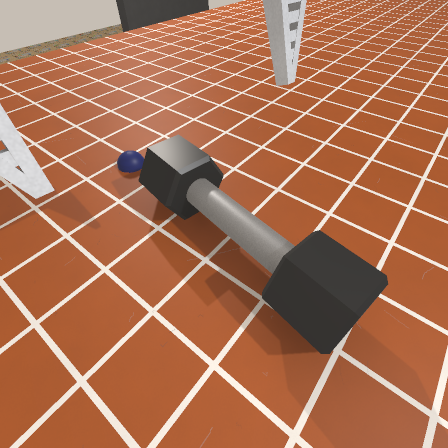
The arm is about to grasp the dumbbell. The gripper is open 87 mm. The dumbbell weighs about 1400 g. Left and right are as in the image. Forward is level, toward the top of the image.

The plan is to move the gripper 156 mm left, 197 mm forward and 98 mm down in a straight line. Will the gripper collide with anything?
No
